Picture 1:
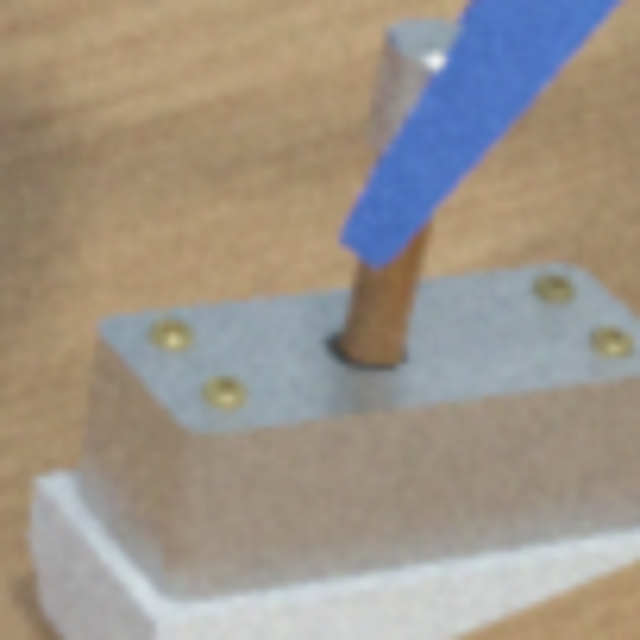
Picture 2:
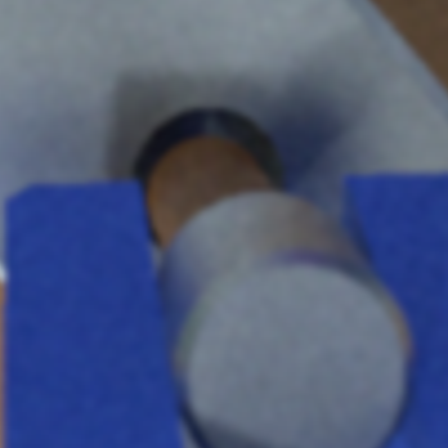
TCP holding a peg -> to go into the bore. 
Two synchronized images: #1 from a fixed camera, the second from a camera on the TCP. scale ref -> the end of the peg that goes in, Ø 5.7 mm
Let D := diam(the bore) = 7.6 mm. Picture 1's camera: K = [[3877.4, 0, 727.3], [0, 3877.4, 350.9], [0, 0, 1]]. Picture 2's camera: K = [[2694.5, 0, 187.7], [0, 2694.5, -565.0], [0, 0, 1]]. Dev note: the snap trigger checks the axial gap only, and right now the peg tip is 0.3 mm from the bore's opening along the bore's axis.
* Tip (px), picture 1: (371, 348)
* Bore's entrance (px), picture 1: (366, 350)
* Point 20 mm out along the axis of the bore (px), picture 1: (399, 145)
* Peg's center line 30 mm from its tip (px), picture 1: (439, 41)
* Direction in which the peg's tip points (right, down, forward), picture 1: [-0.23, 0.86, 0.45]
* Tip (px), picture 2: (207, 196)
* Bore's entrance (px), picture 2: (208, 186)
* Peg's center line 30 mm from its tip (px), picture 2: (295, 373)
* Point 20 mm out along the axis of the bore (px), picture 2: (261, 267)
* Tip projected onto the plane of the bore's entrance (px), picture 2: (206, 195)
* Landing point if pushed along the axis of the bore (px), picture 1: (371, 351)
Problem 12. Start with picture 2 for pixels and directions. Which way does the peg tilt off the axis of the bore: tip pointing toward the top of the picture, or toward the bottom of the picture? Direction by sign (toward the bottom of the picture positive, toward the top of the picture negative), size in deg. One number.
-3
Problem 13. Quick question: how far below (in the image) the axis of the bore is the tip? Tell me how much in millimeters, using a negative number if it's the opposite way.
0
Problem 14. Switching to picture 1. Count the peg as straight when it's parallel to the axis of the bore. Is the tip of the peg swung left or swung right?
It's swung left.
